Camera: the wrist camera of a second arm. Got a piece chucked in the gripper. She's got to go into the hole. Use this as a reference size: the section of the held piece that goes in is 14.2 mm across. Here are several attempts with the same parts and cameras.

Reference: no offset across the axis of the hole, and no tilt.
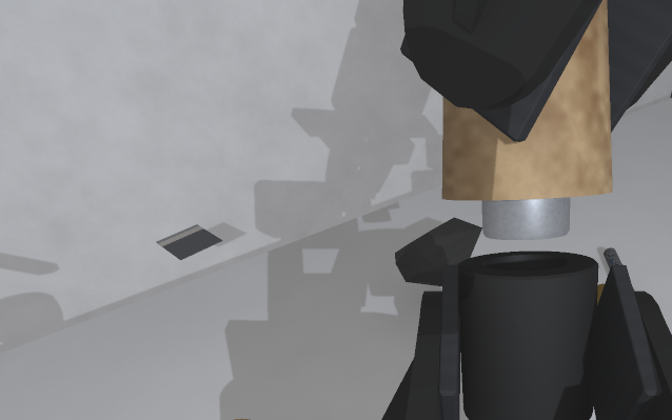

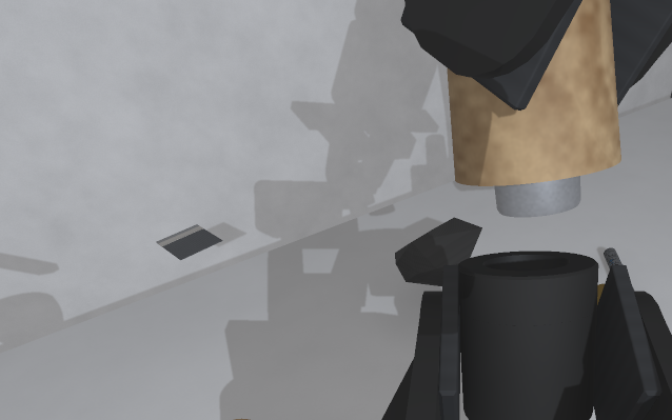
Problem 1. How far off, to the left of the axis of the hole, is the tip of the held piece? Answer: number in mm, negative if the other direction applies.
-2.2

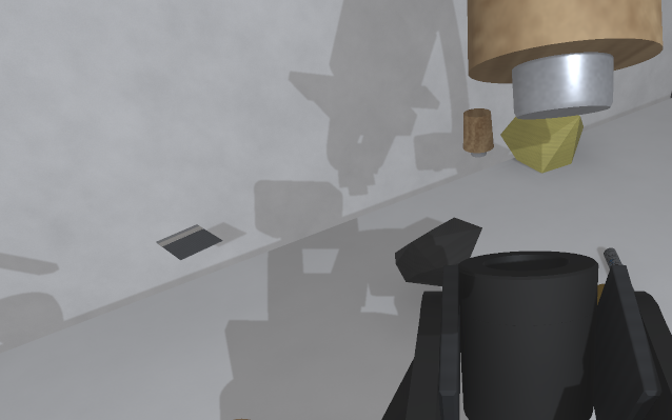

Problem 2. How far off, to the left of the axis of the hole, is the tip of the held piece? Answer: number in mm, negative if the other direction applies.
-5.6

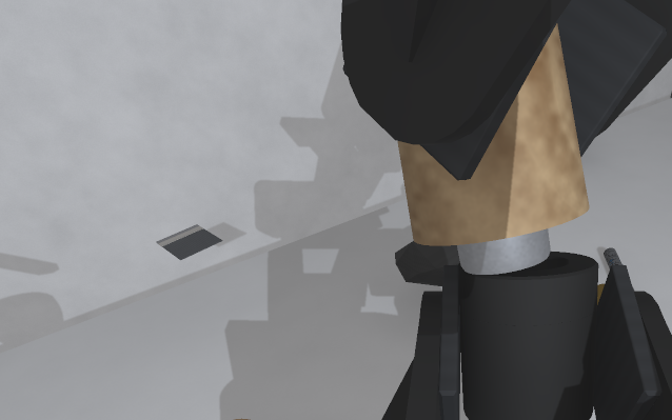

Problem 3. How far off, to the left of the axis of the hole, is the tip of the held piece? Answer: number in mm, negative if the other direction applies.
3.2

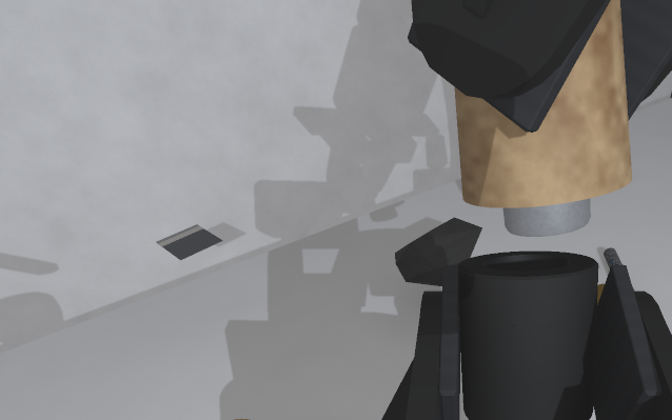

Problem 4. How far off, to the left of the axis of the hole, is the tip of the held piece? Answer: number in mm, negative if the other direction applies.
-3.6

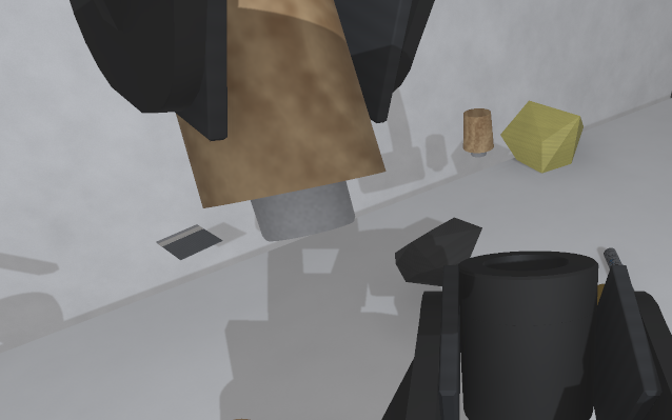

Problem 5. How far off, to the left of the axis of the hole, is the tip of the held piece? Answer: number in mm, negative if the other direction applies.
34.3

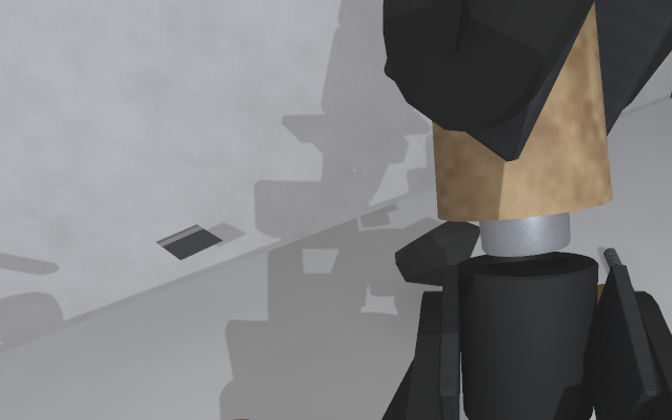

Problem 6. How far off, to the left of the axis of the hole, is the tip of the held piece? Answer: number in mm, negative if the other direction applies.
0.0

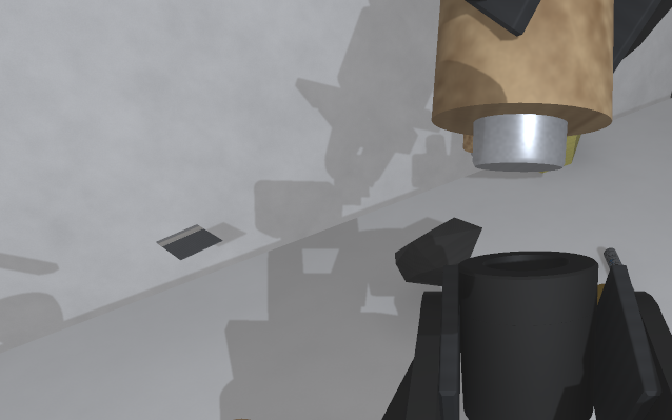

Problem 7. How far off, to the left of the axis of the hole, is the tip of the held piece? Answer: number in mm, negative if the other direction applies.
1.1
